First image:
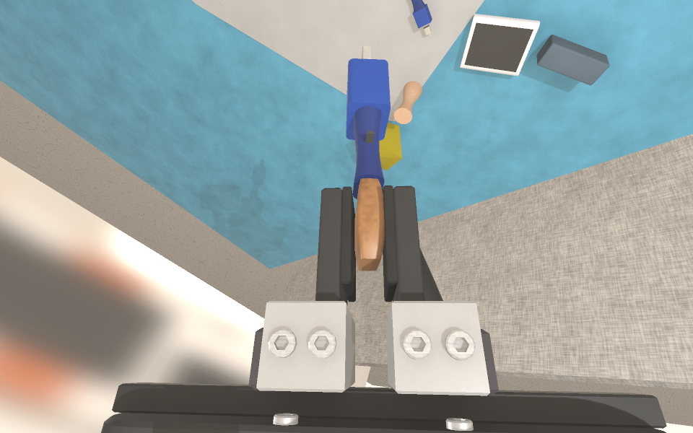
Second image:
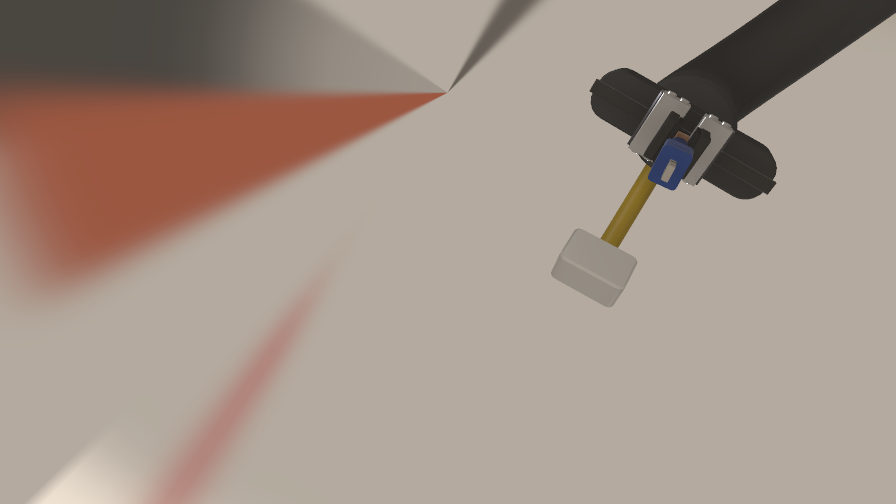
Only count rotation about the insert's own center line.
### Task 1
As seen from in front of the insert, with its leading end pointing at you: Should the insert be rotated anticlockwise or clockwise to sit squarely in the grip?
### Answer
clockwise
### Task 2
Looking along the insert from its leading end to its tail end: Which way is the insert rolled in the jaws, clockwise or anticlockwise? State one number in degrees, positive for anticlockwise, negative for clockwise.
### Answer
6
